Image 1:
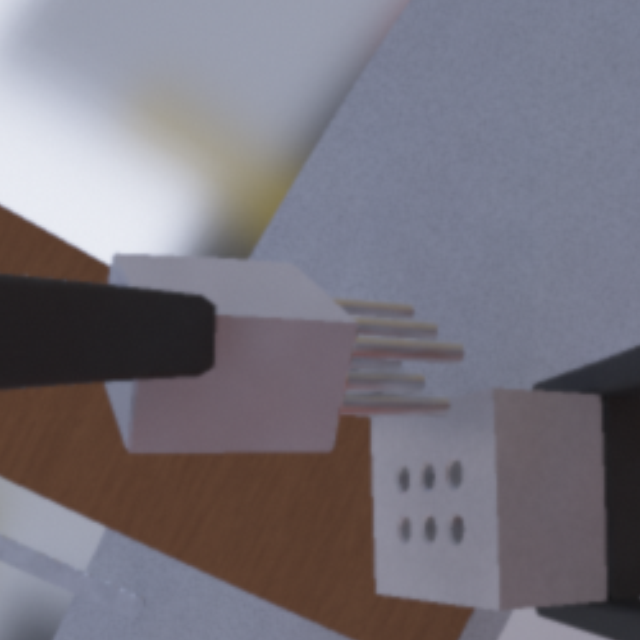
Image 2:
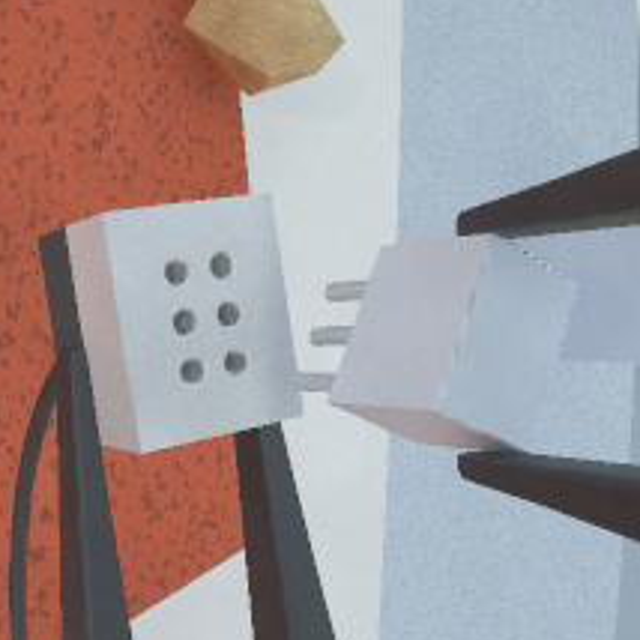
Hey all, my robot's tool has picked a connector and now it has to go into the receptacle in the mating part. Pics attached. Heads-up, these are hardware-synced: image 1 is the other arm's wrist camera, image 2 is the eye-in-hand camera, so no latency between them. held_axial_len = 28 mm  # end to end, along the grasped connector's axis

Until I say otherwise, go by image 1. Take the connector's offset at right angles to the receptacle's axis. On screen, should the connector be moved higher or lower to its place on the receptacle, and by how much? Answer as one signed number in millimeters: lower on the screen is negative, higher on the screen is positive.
-13.7 mm
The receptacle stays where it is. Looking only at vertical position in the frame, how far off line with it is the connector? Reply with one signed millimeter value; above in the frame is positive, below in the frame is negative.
+13.7 mm
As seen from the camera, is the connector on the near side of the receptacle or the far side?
near
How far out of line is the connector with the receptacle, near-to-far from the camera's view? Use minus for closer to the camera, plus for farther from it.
-3.7 mm
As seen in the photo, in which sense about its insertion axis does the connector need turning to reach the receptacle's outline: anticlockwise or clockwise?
anticlockwise
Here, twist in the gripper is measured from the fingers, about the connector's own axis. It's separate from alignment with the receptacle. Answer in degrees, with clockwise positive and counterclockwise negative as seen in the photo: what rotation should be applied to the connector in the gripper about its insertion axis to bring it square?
-23°
